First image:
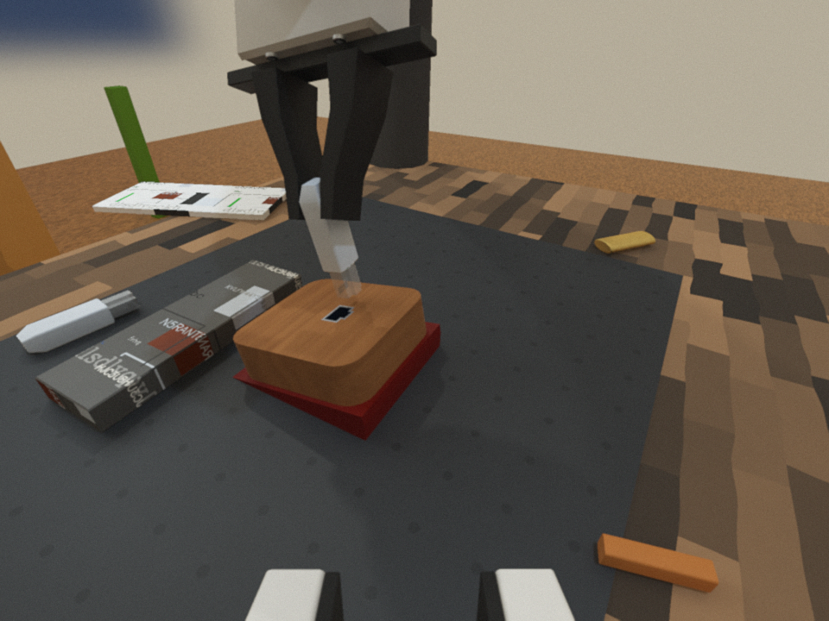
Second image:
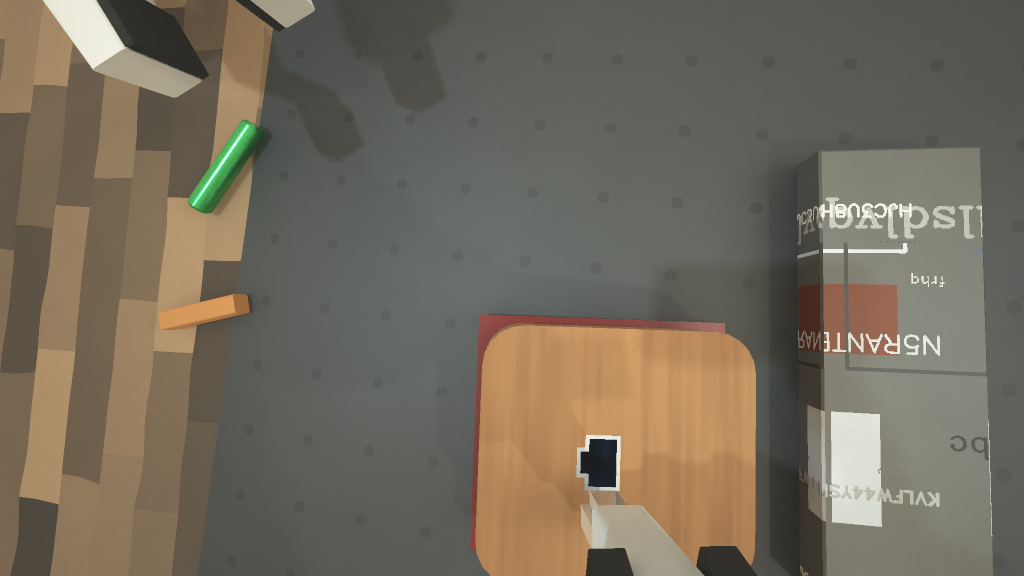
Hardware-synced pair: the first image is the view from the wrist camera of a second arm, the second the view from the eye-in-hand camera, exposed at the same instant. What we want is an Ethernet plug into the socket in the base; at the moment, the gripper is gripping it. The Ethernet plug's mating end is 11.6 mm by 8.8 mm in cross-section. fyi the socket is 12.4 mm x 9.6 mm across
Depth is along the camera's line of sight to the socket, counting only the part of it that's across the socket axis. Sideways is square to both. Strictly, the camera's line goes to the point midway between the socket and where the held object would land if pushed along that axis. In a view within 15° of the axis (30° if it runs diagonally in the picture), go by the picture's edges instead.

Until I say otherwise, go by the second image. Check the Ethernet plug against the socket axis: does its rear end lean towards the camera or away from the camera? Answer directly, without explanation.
towards

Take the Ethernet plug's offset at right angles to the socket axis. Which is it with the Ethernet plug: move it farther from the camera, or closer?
Move it closer to the camera, 8.1 mm.

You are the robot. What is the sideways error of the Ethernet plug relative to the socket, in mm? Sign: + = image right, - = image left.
-6.5 mm

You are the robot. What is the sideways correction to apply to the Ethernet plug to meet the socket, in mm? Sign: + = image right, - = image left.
+6.5 mm

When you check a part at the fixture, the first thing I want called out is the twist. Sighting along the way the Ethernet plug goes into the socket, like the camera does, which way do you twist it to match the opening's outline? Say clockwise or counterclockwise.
clockwise

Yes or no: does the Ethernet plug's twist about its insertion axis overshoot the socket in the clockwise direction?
No
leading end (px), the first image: (349, 291)
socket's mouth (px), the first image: (338, 313)
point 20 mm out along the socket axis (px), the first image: (327, 275)
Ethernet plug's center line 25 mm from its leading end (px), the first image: (335, 245)
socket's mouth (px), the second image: (602, 462)
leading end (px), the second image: (602, 514)
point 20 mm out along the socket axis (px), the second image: (623, 494)
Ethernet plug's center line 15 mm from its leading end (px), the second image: (618, 540)
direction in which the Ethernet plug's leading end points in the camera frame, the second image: [-0.02, 0.14, 0.99]
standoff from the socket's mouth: 0.0065 m
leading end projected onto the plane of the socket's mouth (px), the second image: (597, 503)
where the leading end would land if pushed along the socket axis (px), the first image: (352, 303)
